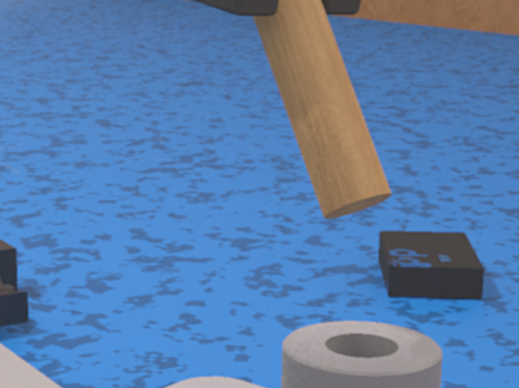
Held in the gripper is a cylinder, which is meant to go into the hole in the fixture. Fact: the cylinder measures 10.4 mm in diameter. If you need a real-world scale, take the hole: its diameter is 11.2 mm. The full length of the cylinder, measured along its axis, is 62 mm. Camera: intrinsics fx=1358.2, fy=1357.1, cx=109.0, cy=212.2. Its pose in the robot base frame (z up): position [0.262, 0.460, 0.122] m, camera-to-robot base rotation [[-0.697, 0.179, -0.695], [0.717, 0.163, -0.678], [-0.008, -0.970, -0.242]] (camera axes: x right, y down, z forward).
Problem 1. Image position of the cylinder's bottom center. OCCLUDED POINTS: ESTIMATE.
(357, 206)

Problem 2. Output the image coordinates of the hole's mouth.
(361, 345)

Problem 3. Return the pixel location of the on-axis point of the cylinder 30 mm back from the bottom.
(291, 21)

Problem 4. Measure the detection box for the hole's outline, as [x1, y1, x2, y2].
[324, 333, 398, 357]

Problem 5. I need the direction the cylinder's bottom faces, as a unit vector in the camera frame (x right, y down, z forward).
[0.30, 0.93, -0.20]

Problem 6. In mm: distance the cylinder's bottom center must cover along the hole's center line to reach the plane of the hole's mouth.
23 mm

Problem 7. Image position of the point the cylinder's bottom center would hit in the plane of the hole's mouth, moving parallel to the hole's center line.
(352, 351)

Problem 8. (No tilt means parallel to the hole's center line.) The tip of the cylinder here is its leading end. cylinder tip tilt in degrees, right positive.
21

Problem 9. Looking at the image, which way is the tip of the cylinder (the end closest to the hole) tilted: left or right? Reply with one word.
right

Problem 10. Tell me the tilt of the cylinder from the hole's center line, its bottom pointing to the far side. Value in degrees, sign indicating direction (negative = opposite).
-22

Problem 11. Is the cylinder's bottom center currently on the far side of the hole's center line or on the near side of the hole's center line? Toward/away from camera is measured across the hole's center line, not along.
Near side

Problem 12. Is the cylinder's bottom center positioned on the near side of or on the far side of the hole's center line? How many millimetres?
Near side, 3 mm

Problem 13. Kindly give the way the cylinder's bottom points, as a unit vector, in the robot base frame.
[0.10, 0.50, -0.86]

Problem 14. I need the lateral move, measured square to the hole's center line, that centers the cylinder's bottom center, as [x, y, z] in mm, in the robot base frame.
[-3.2, -0.5, 0.0]

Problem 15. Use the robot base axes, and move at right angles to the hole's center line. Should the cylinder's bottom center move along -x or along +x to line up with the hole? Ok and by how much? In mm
-x, 3 mm

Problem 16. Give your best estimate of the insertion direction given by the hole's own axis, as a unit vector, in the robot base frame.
[0.00, 0.00, -1.00]

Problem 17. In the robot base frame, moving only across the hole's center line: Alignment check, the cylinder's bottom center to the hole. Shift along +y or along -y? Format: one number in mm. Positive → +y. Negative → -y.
0

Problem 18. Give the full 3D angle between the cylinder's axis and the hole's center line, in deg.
31°
